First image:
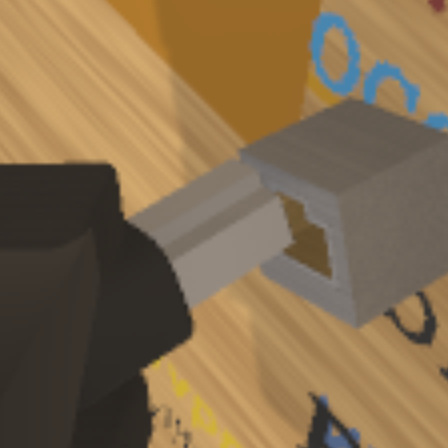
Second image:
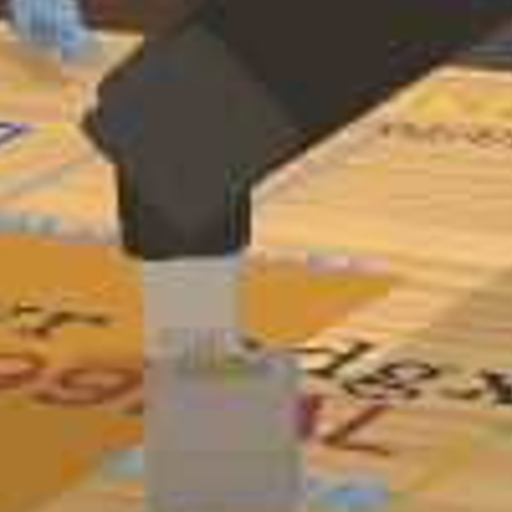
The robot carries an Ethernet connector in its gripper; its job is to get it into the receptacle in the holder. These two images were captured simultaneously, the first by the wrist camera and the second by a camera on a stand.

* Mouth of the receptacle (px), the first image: (296, 238)
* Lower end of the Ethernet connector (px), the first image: (259, 202)
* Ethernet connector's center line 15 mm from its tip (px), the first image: (148, 269)
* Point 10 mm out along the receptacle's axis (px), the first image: (226, 276)
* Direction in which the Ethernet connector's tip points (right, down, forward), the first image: [0.71, -0.47, 0.52]
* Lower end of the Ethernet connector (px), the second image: (194, 347)
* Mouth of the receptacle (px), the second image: (223, 371)
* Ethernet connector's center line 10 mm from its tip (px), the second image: (189, 274)
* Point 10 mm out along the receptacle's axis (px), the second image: (222, 294)
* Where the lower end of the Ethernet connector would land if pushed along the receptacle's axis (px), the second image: (195, 360)
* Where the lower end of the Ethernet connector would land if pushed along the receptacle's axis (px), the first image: (271, 196)
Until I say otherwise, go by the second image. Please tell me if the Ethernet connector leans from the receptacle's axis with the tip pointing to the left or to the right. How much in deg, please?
3 deg right
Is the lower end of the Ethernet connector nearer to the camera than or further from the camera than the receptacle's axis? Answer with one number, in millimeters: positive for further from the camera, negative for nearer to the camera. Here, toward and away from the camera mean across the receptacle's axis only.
5
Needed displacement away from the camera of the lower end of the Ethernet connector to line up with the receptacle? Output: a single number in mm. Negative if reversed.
-5
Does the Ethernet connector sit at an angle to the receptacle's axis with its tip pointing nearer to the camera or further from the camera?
Further
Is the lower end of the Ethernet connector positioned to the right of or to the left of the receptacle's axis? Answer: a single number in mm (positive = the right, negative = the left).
-3
